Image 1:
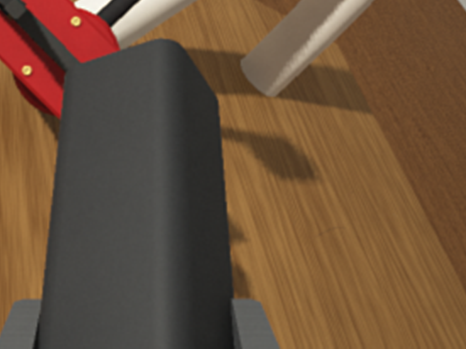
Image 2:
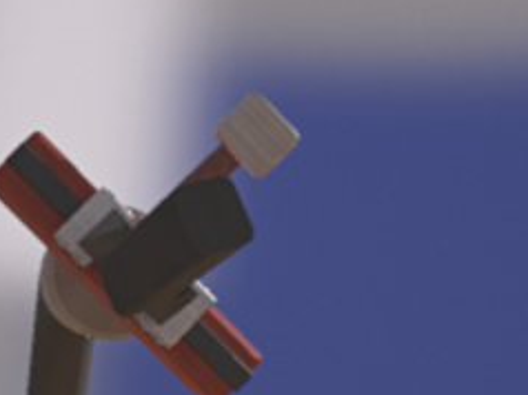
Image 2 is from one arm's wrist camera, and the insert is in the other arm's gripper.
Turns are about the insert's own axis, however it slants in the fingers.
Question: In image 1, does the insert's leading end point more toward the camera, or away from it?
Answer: away
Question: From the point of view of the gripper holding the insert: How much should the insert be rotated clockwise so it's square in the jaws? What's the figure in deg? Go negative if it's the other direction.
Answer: 26
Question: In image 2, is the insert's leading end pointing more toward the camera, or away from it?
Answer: toward
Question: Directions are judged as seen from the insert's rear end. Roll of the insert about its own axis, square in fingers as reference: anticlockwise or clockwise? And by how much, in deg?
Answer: 26° anticlockwise
